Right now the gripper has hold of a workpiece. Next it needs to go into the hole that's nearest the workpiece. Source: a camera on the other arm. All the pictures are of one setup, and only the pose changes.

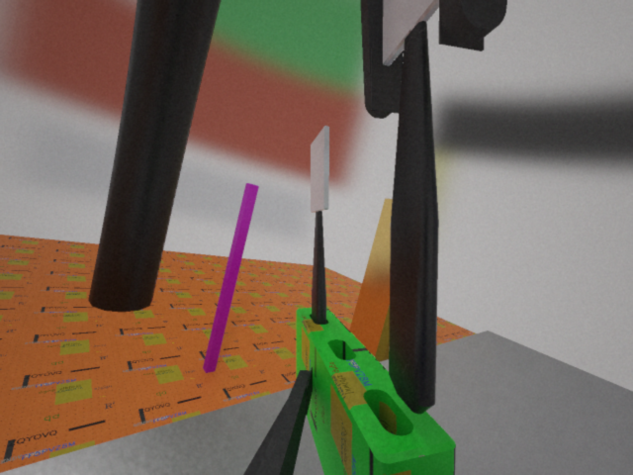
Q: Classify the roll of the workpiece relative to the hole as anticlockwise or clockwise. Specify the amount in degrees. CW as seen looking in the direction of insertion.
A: 0 deg
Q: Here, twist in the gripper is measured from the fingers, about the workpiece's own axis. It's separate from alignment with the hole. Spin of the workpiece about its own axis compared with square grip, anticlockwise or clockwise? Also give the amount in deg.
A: 0 deg

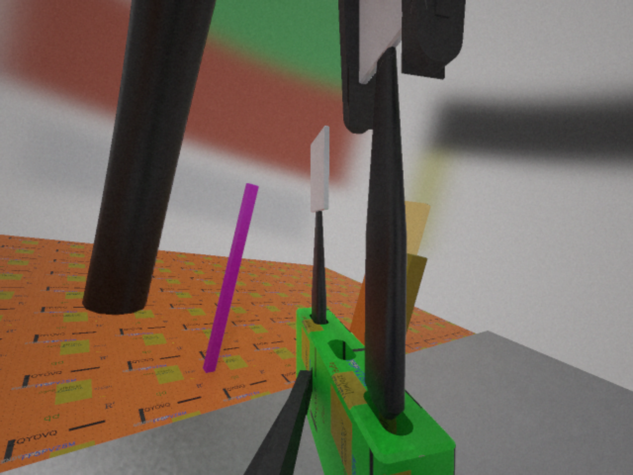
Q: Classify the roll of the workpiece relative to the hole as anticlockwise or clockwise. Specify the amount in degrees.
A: 0 deg
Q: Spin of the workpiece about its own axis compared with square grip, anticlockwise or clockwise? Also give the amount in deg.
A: 0 deg

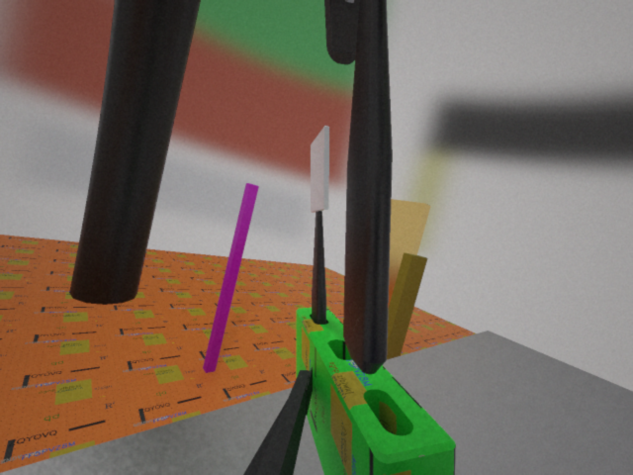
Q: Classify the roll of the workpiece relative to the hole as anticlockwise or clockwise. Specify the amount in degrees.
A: 0 deg

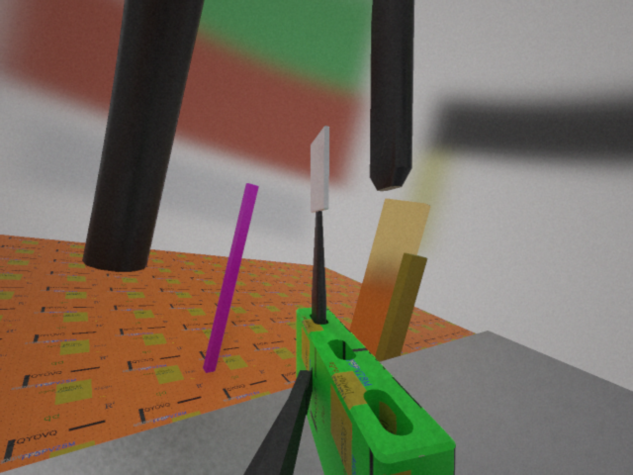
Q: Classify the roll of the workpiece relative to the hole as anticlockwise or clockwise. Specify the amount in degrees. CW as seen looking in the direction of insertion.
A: 0 deg

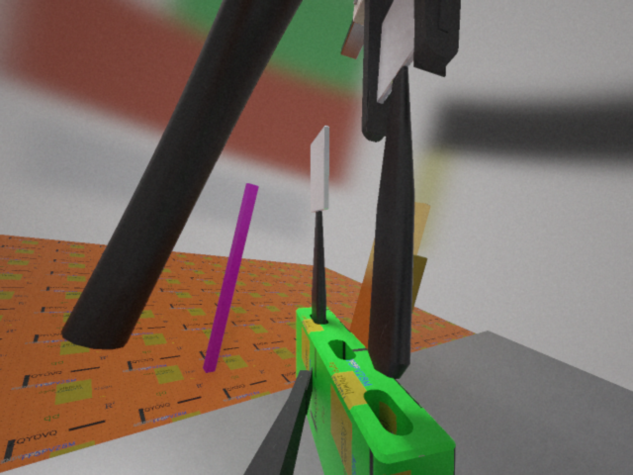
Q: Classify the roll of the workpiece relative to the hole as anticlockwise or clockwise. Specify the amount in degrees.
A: 0 deg
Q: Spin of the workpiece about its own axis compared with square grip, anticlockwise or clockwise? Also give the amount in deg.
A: 0 deg

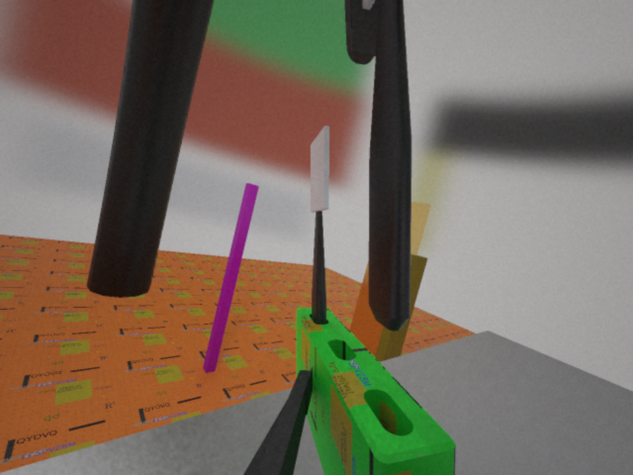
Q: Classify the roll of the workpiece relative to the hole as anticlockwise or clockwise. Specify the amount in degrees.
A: 0 deg

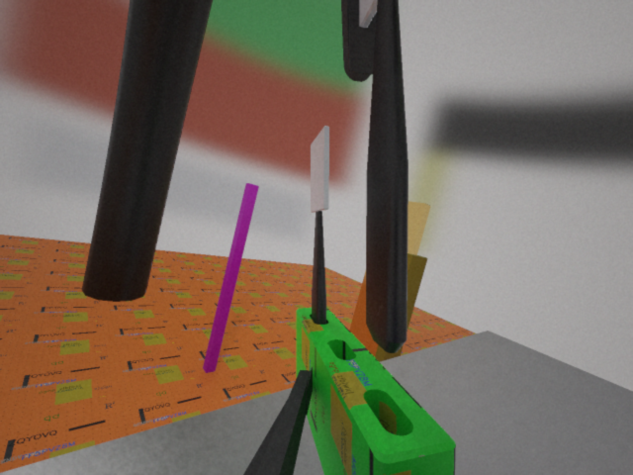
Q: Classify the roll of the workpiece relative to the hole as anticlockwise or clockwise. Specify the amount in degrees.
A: 0 deg
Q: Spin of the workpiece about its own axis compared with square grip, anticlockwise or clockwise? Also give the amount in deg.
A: 0 deg
